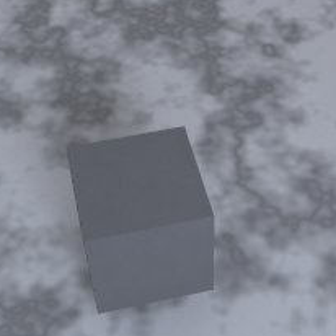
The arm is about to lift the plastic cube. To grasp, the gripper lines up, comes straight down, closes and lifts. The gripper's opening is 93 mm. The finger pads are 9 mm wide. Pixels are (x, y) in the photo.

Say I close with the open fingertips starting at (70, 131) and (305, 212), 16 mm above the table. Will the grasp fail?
Yes
